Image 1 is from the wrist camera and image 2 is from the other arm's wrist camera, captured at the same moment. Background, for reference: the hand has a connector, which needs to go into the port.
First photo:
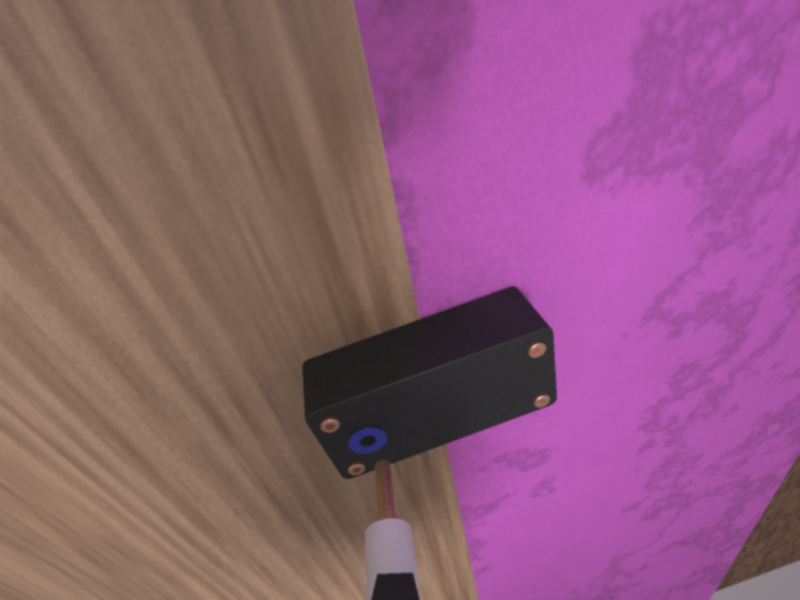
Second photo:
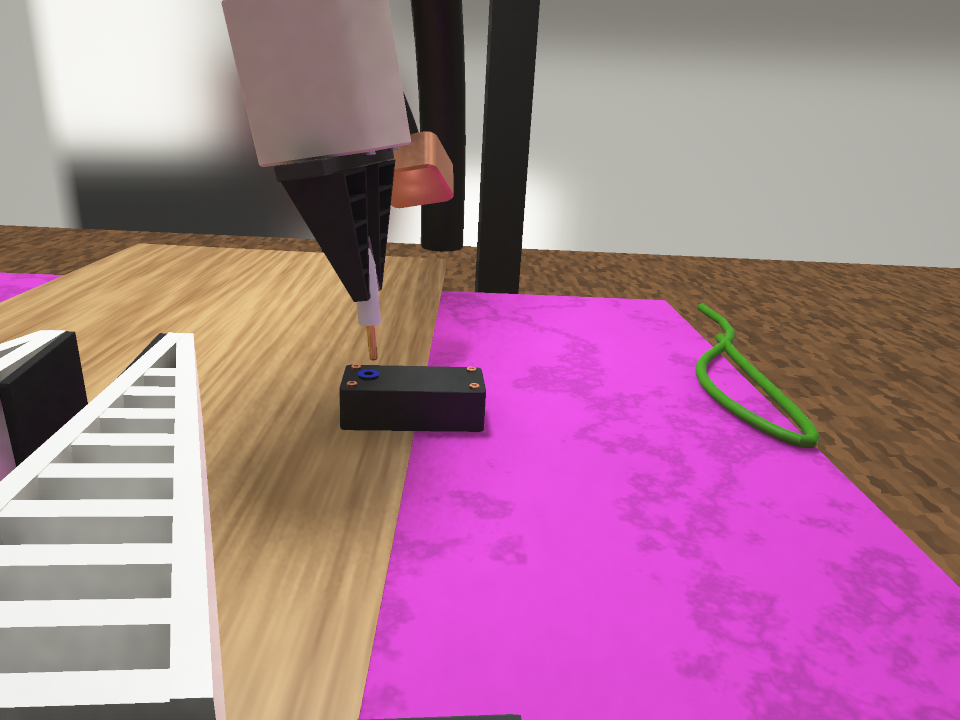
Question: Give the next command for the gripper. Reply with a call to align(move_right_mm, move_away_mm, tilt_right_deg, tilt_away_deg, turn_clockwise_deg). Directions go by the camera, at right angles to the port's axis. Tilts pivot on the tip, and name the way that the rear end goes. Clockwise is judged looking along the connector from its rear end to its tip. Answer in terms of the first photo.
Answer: align(-2.6, -0.2, 6, 2, 0)
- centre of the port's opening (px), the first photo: (367, 441)
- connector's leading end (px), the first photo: (382, 462)
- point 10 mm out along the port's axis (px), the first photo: (373, 473)
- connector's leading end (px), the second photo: (373, 359)
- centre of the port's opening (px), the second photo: (368, 373)
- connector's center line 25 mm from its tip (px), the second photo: (368, 308)
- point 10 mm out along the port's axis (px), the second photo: (368, 354)
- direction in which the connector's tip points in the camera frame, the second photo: [0.05, 0.95, 0.30]
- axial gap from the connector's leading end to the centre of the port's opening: 7.5 mm
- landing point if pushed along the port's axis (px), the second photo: (373, 374)
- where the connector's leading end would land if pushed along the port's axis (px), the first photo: (377, 439)
